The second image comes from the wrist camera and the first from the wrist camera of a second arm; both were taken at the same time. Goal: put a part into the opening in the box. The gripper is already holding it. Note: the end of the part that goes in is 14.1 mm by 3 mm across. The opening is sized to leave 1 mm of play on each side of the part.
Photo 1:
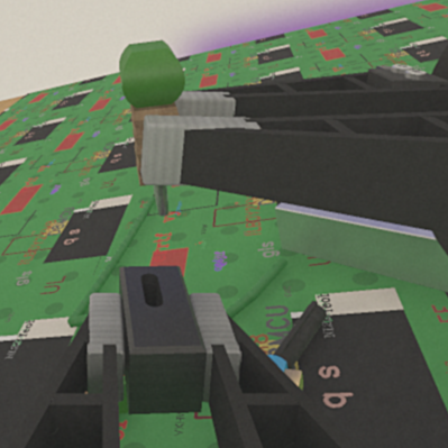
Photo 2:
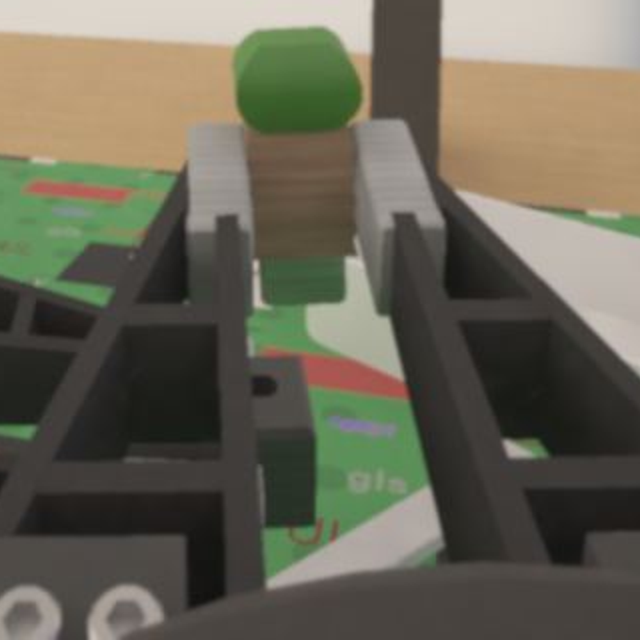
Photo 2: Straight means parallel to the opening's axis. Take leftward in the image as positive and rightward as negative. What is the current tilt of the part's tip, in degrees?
-2°

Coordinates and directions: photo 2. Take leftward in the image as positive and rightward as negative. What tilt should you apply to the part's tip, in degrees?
2°

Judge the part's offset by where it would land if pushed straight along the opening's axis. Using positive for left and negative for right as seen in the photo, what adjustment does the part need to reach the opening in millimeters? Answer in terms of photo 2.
+12.0 mm

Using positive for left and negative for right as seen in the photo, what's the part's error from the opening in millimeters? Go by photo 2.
-12.0 mm

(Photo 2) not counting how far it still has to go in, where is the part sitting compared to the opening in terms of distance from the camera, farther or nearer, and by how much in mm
nearer, 2.3 mm

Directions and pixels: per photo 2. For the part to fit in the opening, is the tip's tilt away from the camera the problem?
No

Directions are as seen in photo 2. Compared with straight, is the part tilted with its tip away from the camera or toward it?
It's tilted with its tip toward the camera.
